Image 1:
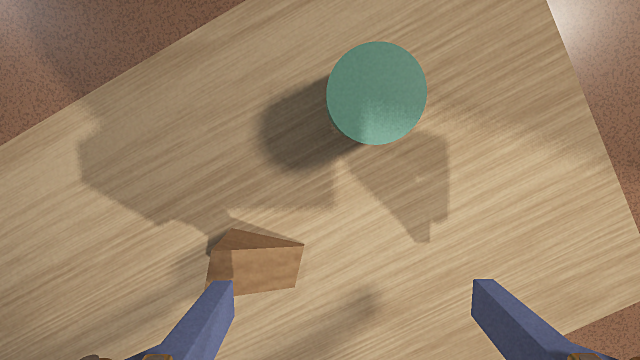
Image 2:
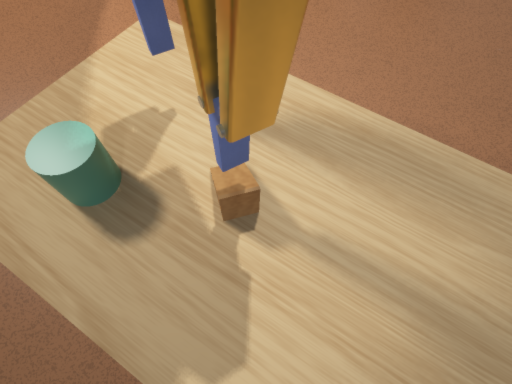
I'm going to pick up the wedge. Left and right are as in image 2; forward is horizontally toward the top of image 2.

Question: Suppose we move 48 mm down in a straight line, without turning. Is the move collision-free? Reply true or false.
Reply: false
